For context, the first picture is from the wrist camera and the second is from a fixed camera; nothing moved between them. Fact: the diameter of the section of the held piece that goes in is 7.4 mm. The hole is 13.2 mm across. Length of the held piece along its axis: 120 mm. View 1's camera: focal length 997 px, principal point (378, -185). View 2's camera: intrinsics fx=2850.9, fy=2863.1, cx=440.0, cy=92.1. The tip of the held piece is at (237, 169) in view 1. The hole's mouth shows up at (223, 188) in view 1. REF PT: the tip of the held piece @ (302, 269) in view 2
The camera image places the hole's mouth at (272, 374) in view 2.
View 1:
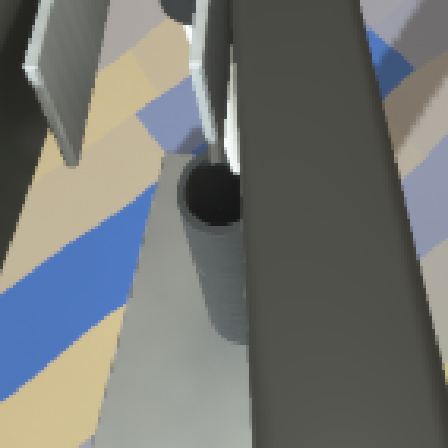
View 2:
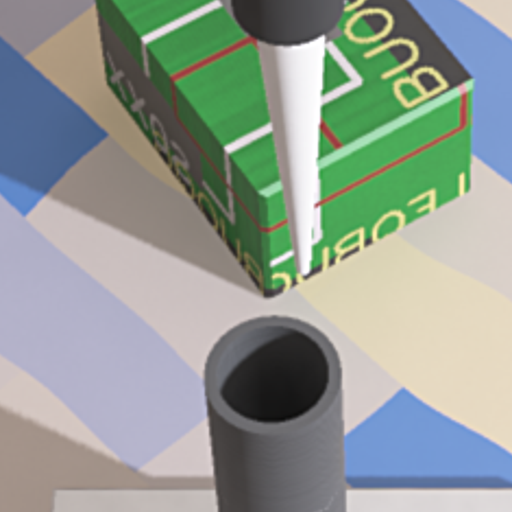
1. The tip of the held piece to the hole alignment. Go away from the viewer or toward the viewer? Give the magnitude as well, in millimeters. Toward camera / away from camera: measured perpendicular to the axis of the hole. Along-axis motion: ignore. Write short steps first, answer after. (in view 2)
View 2: bottom at (302, 269), hole at (272, 374)
View 1: bottom at (237, 169), hole at (223, 188)
Let g be the gap along the axis, d the offset away from view 2's camera, and s the offset to the right in view 2
s ≈ 4.2 mm
In view 2 it looks 11.5 mm out along the axis: 0.52 g + 0.85 d - 0.01 s = 11.5
In view 1 it looks 2.2 mm out along the axis: 0.45 g - 0.26 d - 0.86 s = 2.2
Solving: g = 15.3 mm, d = 4.2 mm
Final answer: 4.2 mm toward

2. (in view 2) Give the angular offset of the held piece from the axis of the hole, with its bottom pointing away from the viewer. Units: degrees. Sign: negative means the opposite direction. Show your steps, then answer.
Bottom at (302, 269)
30 mm back along its center line: (294, 110)
If it were straight, that would be at (294, 110)
The difference has a component of 0.0 px away from the viewer
At about 7.68 px/mm, that's 0.0 / 7.68 = 0.0 mm
Its top leans asin(0.0 / 30) = 0° that way
Final answer: 0

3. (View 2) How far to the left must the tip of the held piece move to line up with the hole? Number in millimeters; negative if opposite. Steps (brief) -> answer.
Bottom at (302, 269), hole at (272, 374)
Gap along the axis ≈ 15.3 mm
Pushed straight in, it lands at (306, 341)
Its miss has a component of 35.8 px to the right
Scale that way ≈ 8.57 px/mm
Offset = 35.8 / 8.57 = 4.2 mm
Final answer: +4.2

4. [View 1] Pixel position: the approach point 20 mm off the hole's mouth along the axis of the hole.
(211, 130)

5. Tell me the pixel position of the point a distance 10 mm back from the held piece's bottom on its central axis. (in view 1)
(231, 138)

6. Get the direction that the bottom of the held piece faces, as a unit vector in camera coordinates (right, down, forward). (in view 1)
[-0.01, 0.72, 0.69]

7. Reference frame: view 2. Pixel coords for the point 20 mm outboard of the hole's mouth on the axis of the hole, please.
(265, 279)

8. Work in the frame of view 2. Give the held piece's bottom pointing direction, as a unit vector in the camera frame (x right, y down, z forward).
[-0.01, 0.60, 0.80]

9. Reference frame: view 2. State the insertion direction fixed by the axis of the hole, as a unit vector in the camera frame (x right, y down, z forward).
[-0.01, 0.60, 0.80]

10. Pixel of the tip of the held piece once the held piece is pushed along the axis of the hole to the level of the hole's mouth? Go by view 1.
(245, 211)
